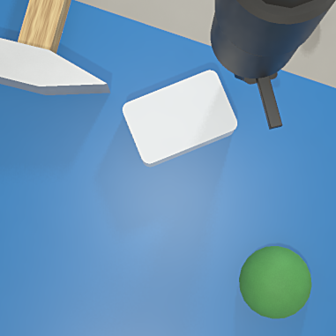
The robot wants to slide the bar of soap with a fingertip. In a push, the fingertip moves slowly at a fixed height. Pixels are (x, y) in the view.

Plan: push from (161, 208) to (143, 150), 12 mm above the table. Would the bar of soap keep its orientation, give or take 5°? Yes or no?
No
